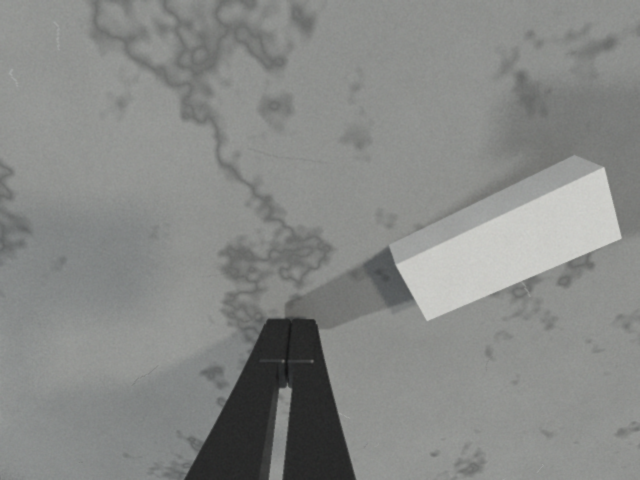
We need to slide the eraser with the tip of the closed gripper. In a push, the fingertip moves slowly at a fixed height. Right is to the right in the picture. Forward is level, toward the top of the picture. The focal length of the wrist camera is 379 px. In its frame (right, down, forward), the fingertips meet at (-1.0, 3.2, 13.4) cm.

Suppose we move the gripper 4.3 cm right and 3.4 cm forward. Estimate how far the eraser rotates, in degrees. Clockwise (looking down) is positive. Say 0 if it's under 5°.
11
